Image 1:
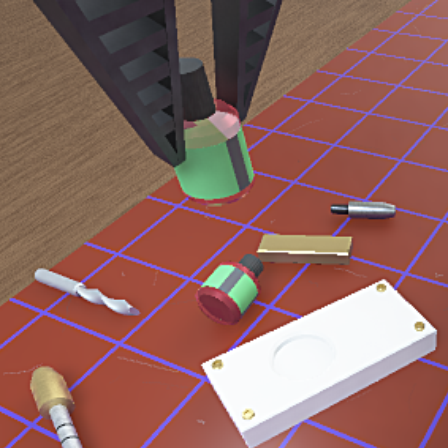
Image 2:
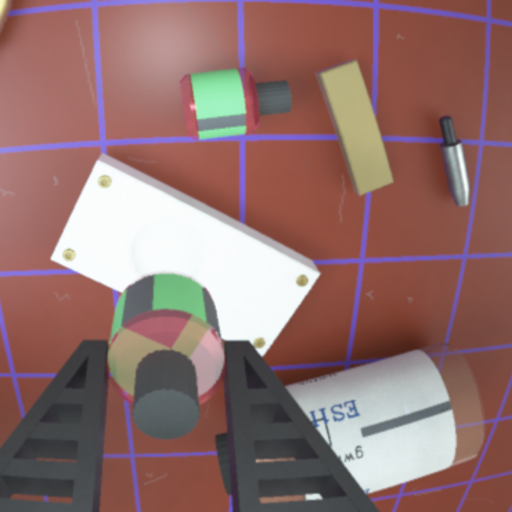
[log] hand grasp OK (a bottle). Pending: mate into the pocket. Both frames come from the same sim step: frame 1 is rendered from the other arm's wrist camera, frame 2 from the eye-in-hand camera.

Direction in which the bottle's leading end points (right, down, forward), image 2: [0.00, -0.40, 0.92]
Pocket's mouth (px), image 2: x=166, y=256
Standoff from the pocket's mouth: 72.9 mm
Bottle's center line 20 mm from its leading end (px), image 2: x=166, y=361
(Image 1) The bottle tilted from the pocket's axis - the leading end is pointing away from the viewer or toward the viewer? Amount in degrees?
0 deg
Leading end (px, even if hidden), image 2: x=166, y=312
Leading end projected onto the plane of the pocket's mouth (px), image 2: x=166, y=212
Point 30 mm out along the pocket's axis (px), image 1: x=289, y=302
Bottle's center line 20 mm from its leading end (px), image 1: x=201, y=126
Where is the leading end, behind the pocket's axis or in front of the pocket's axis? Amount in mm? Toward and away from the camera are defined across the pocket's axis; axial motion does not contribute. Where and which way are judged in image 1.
12.3 mm behind
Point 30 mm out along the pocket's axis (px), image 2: x=166, y=293
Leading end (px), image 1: x=221, y=189
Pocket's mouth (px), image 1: x=302, y=354
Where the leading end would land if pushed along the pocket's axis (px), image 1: x=270, y=341
